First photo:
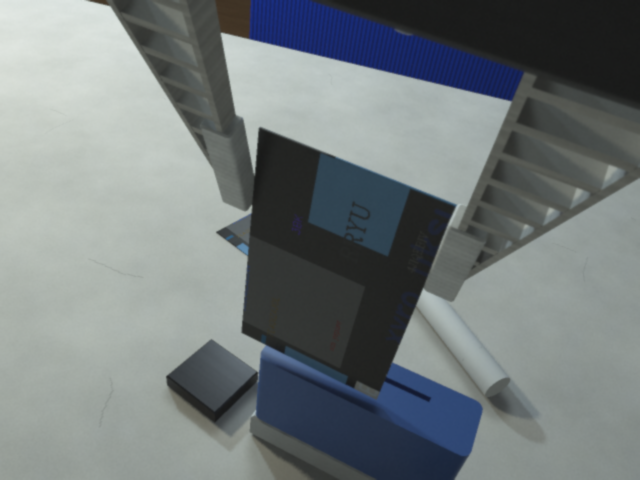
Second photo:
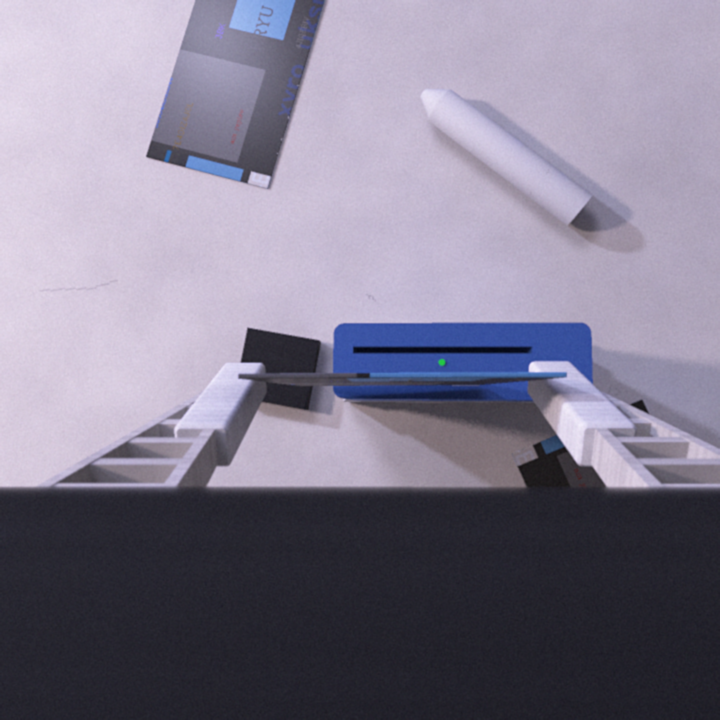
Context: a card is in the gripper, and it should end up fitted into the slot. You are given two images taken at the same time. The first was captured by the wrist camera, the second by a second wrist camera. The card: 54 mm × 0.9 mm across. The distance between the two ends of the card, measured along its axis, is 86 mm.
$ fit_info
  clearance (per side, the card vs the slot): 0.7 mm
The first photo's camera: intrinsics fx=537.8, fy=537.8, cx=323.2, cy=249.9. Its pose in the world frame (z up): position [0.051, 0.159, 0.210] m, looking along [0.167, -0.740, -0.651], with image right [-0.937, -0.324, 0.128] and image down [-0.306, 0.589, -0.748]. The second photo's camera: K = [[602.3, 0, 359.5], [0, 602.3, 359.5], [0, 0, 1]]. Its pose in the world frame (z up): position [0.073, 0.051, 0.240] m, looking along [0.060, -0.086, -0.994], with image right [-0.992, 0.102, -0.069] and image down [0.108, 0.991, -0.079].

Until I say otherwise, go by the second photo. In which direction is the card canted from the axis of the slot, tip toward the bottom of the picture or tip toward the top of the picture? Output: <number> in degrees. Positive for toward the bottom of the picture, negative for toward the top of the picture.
-1.3
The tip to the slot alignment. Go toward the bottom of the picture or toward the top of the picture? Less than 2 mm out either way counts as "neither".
up
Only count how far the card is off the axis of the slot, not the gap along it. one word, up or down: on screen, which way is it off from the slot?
down
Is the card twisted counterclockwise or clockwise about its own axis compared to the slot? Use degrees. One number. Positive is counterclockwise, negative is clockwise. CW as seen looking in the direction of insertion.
0.5
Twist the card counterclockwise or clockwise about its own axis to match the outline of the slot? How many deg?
0.5 degrees clockwise
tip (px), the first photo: (307, 364)
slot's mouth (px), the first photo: (358, 366)
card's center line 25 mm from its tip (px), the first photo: (317, 320)
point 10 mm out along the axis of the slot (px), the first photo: (363, 349)
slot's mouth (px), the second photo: (441, 349)
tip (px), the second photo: (389, 384)
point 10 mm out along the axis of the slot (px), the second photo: (444, 346)
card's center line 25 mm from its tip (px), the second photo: (391, 382)
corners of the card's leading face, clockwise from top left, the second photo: (306, 383), (473, 382), (473, 385), (306, 385)
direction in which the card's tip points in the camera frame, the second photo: [0.03, 0.06, 1.00]
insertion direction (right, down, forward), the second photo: [0.07, 0.08, 0.99]
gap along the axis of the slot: 2.6 mm
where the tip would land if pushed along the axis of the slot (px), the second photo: (390, 384)
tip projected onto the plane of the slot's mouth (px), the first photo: (306, 369)
